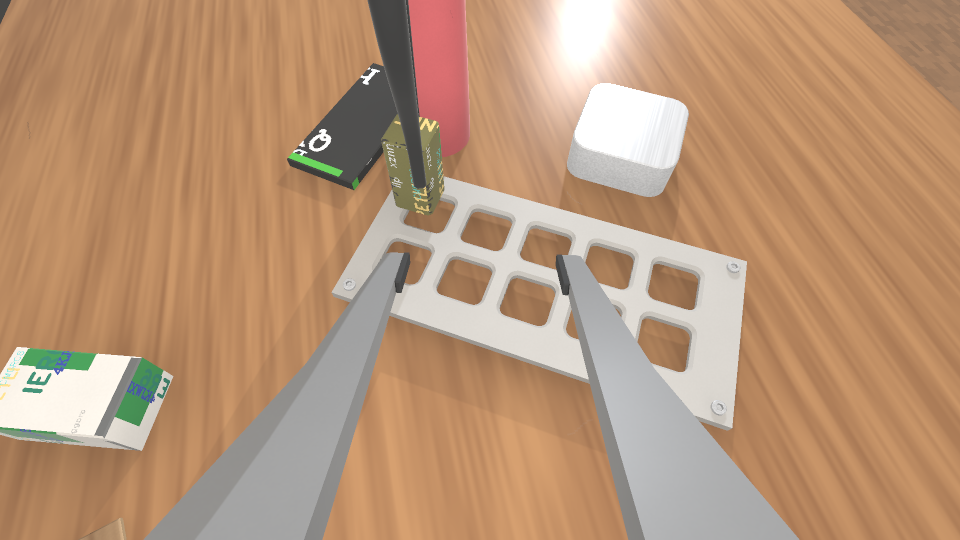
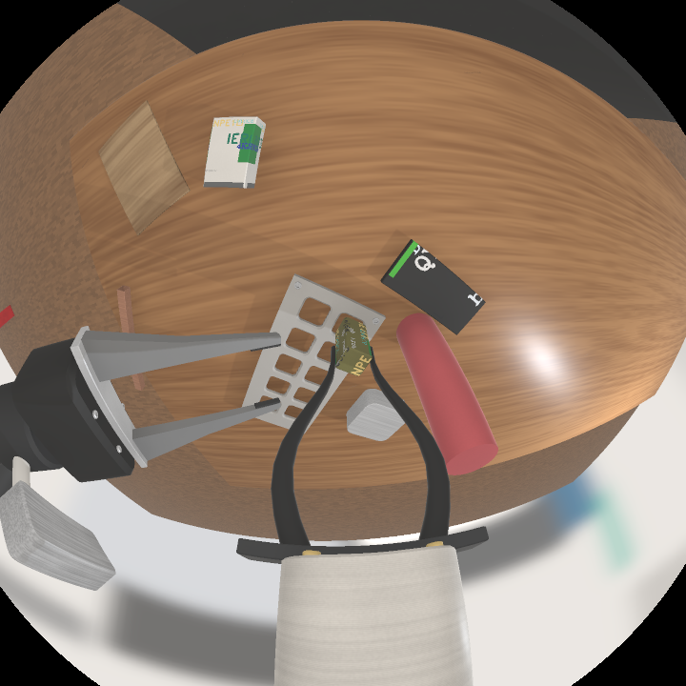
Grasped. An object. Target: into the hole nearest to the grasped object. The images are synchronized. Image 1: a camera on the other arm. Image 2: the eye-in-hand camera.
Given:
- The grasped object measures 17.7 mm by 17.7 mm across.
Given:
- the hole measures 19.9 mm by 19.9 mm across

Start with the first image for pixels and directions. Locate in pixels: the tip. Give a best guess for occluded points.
(420, 197)
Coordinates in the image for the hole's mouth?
(429, 210)
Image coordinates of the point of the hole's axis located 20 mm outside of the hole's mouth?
(425, 180)
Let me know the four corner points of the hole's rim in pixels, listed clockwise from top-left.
(417, 188), (457, 200), (441, 233), (399, 220)
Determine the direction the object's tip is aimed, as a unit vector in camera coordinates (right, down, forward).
[-0.01, 0.52, 0.86]
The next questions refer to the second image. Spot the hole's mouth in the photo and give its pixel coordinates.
(347, 328)
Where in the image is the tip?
(350, 329)
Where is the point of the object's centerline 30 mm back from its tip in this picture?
(353, 354)
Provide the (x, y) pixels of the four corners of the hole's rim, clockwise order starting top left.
(342, 312), (365, 323), (352, 343), (329, 333)
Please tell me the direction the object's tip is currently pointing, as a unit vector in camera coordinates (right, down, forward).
[0.00, -0.58, 0.82]
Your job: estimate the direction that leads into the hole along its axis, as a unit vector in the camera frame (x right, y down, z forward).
[0.00, -0.58, 0.82]
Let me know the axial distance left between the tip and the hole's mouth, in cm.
0.76 cm
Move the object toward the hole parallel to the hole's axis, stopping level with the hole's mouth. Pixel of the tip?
(349, 324)
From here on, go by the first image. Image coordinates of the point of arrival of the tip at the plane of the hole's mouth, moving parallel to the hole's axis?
(422, 208)
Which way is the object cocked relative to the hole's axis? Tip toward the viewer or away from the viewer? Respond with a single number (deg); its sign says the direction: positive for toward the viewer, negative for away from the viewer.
0
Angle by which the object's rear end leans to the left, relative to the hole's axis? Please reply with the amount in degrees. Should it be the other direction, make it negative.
0
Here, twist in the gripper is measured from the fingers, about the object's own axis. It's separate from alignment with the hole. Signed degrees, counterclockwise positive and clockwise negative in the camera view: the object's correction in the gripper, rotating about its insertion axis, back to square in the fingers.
26°
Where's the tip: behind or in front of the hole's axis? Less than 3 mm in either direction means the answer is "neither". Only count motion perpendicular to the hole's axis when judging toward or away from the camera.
neither
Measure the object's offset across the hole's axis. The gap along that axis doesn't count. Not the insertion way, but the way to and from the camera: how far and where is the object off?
1.9 mm too far from the camera
